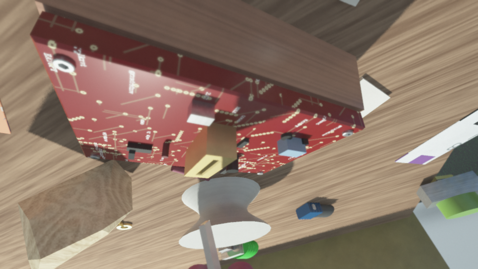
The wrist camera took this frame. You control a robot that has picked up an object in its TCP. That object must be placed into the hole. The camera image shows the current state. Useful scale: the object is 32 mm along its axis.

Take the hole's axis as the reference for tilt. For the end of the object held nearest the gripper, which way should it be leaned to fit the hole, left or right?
left
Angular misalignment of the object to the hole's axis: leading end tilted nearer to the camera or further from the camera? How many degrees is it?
4.9° nearer
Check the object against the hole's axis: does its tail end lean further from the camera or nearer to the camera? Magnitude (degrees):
4.9° further
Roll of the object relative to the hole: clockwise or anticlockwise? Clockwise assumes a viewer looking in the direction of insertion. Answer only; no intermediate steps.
anticlockwise
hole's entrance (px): [207, 168]
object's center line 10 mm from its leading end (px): [210, 248]
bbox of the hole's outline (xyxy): [196, 160, 220, 175]
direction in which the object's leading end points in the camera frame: [-0.28, -0.92, 0.28]
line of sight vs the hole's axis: 74.4°
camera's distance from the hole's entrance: 9.6 cm
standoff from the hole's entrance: 22.0 mm
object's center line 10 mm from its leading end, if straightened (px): [203, 250]
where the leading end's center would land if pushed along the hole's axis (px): [206, 169]
